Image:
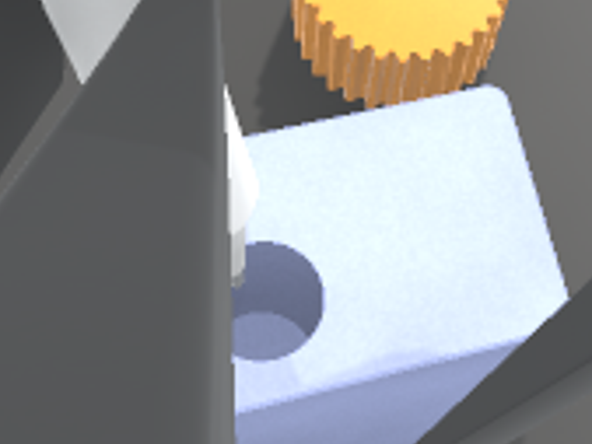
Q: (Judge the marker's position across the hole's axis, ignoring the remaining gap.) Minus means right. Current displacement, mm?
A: 3.3 mm
